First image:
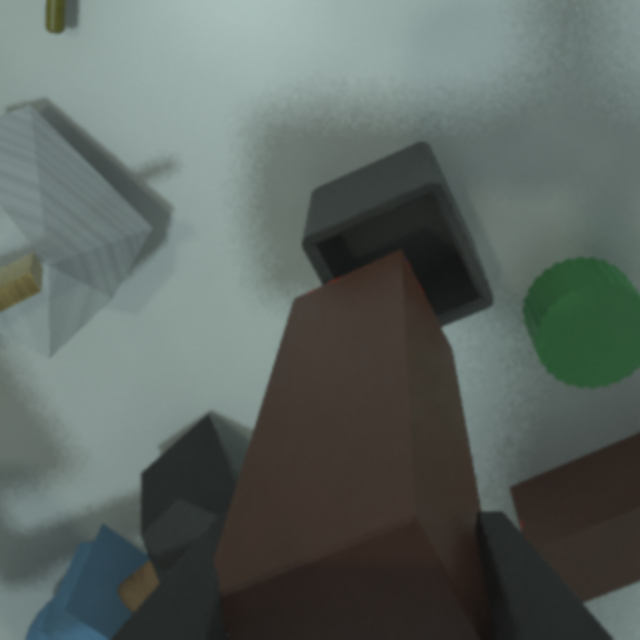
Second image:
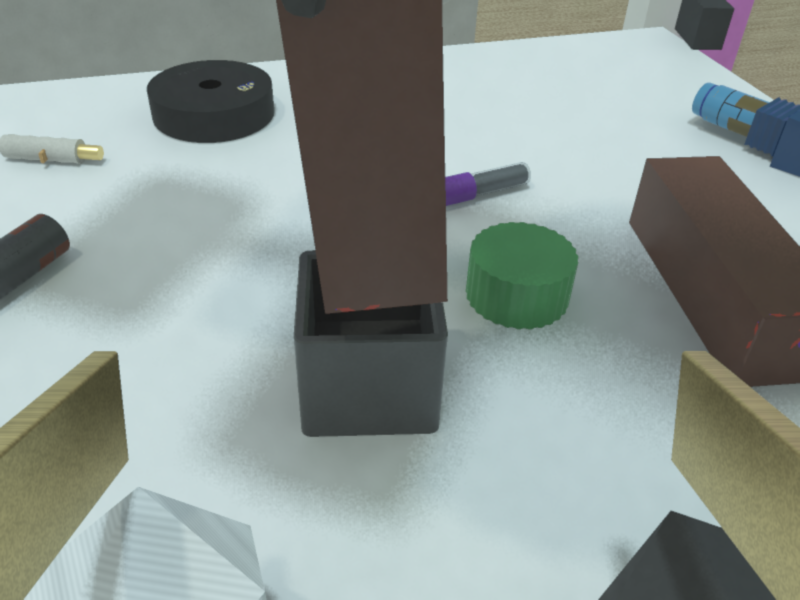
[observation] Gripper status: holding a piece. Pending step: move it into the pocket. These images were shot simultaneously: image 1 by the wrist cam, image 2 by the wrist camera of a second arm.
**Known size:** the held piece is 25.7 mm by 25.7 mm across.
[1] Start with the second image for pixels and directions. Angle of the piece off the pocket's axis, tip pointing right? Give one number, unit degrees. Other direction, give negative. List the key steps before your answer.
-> Tip at (382, 271)
50 mm back along its center line: (363, 52)
If it were straight, that would be at (386, 52)
The difference has a component of 23.5 px left
At about 5.56 px/mm, that's 23.5 / 5.56 = 4.2 mm
Its rear end leans asin(4.2 / 50) = 5° that way, so its tip points right
Answer: 5

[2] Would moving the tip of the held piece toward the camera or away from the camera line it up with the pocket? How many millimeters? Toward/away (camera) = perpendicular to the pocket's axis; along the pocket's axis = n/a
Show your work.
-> The second image: tip at (382, 271), pocket at (369, 291)
The first image: tip at (373, 323), pocket at (399, 273)
Let g be the gap along the axis, d the offset away from the second image's camera, and s the offset to the right in the second image
s ≈ 3.0 mm
In the second image it looks 4.5 mm out along the axis: 0.77 g + 0.64 d - 0.01 s = 4.5
In the first image it looks -6.7 mm across the axis (right is positive): 0.96 d + 0.28 s = -6.7
Solving: g = 12.4 mm, d = -7.9 mm
Answer: Away, 7.9 mm

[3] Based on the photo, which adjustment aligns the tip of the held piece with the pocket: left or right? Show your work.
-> Tip at (382, 271), pocket at (369, 291)
Gap along the axis ≈ 12.2 mm
Pushed straight in, it lands at (382, 313)
Its miss has a component of 12.8 px right
Scale that way ≈ 4.22 px/mm
Offset = 12.8 / 4.22 = 3.0 mm
Answer: Left

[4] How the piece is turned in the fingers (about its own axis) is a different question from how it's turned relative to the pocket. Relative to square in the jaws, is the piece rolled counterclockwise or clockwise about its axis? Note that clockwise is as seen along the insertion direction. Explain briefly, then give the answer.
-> Across its tip, its midline runs from (327, 277) to (438, 266)
Square in the fingers, that would run from (332, 261) to (435, 282)
So it's rolled about 27° counterclockwise
Answer: Counterclockwise

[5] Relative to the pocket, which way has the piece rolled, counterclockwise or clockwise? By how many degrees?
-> Counterclockwise, 2°

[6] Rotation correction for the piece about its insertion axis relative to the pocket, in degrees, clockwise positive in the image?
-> +2
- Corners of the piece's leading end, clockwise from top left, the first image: (296, 298), (400, 251), (449, 347), (348, 390)
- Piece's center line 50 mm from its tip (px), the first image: (367, 468)
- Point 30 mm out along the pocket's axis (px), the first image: (406, 343)
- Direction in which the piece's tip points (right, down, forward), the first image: [0.03, -0.28, 0.96]
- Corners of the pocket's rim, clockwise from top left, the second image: (311, 256), (424, 255), (434, 331), (307, 333)
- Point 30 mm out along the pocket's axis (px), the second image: (369, 184)
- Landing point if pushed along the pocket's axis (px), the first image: (372, 296)

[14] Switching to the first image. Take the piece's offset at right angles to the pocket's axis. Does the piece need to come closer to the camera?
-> Yes.
